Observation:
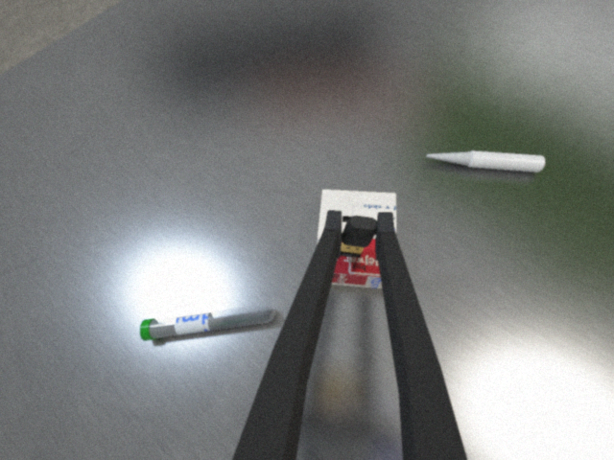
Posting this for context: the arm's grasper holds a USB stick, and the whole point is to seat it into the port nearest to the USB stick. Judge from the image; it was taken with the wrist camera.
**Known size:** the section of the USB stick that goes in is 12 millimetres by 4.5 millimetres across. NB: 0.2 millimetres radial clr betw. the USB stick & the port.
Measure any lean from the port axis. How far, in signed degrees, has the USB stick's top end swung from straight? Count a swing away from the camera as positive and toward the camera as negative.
+3°
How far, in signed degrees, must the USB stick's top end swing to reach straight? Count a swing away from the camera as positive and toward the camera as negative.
-3°
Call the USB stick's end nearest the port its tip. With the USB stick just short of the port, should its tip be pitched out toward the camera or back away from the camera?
Back away from the camera
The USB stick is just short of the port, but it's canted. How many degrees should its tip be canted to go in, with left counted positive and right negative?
-8°
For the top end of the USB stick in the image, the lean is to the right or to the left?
right
